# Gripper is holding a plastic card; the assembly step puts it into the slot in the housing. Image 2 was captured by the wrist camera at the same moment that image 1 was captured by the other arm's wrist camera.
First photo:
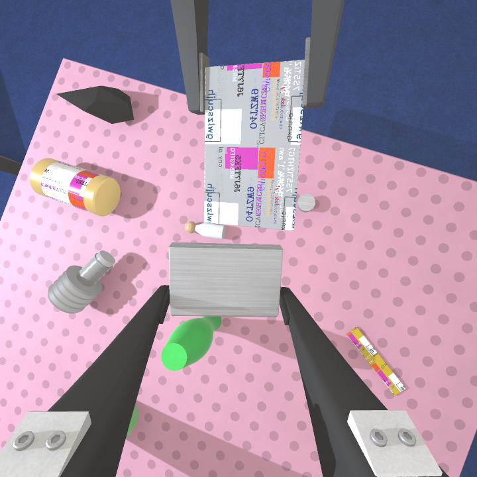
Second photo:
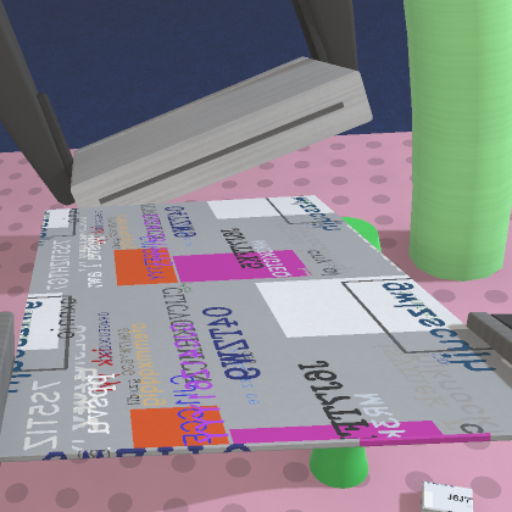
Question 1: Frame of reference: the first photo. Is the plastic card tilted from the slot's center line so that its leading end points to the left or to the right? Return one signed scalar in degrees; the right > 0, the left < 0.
0
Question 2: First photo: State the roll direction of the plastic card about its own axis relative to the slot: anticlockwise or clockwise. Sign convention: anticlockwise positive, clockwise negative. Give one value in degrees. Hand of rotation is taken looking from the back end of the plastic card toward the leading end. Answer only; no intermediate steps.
-19
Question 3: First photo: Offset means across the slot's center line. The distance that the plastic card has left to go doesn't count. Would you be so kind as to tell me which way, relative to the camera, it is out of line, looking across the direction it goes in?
Away from the camera
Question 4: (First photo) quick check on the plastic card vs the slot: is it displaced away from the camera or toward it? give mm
away from the camera, 4.3 mm
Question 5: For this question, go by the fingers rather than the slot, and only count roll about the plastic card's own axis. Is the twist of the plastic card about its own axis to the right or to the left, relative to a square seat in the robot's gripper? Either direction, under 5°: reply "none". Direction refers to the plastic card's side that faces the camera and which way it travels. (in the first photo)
none
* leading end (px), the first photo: [247, 226]
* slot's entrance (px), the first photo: [226, 245]
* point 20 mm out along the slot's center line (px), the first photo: [227, 211]
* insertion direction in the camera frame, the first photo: [-0.03, 0.98, 0.21]
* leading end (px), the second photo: [179, 204]
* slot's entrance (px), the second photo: [218, 154]
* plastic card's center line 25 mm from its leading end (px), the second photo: [196, 242]
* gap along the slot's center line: 11.0 mm
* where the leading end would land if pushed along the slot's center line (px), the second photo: [173, 191]
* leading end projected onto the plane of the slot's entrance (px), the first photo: [246, 244]
